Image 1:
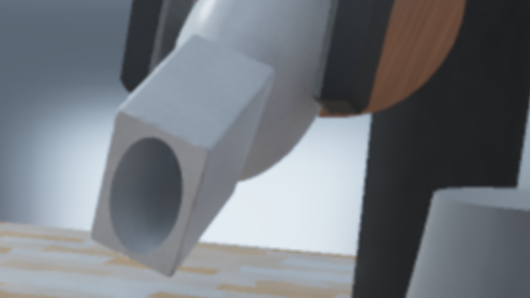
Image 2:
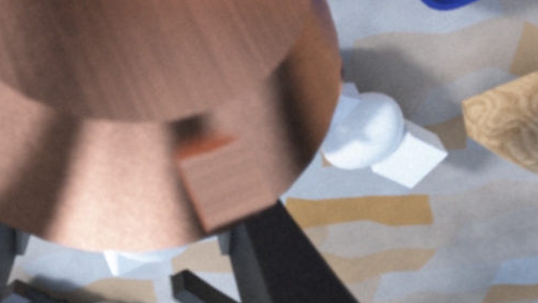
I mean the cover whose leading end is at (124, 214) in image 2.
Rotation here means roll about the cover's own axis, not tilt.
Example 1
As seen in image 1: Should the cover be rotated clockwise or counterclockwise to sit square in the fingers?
counterclockwise
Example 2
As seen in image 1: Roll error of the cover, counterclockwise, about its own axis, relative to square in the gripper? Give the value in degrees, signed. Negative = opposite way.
-23
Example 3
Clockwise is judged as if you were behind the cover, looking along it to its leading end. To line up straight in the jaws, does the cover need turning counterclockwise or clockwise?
clockwise
